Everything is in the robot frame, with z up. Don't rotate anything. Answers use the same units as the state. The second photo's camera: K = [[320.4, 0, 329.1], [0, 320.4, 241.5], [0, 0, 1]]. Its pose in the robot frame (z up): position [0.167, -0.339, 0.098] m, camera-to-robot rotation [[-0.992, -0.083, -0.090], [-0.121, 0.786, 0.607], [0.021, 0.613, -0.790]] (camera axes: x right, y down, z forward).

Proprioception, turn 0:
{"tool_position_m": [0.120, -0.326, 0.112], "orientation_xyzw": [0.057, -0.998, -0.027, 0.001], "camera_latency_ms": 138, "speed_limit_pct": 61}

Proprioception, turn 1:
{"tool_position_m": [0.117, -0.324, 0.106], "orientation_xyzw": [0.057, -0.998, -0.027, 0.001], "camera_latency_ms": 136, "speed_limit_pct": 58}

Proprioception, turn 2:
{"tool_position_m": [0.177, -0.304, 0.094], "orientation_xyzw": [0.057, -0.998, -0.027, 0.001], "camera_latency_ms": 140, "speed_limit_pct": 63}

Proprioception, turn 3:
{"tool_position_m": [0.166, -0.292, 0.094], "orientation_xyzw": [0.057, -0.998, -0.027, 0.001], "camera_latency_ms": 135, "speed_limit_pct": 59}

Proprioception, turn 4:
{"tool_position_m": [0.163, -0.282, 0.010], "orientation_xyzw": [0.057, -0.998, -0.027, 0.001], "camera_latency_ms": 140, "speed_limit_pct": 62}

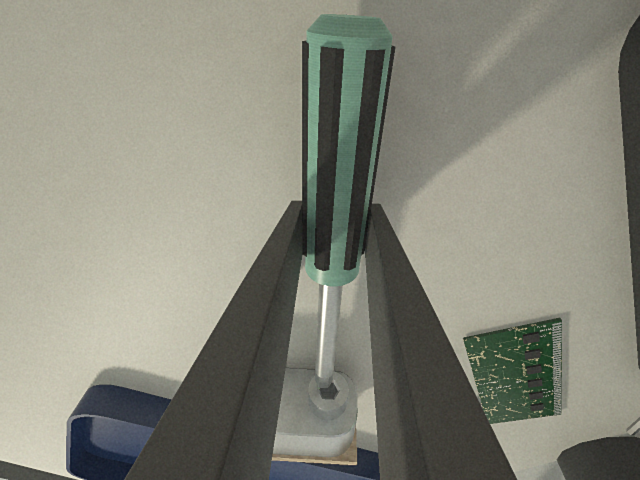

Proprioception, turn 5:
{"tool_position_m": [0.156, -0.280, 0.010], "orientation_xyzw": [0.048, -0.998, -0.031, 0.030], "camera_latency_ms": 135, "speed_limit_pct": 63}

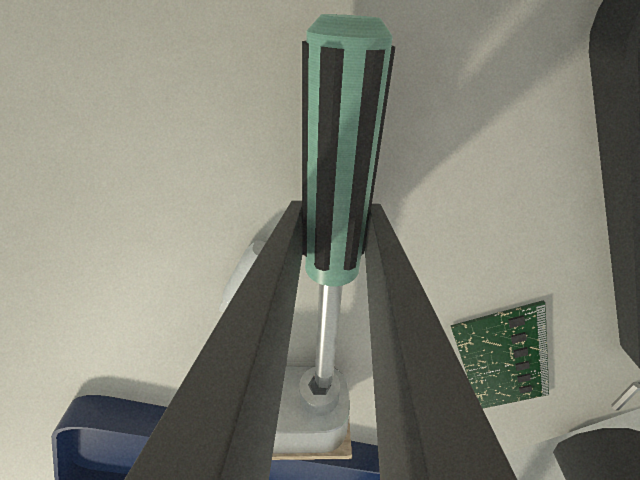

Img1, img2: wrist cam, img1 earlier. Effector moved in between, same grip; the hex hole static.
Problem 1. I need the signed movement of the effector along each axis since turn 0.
[0.036, 0.046, -0.102]
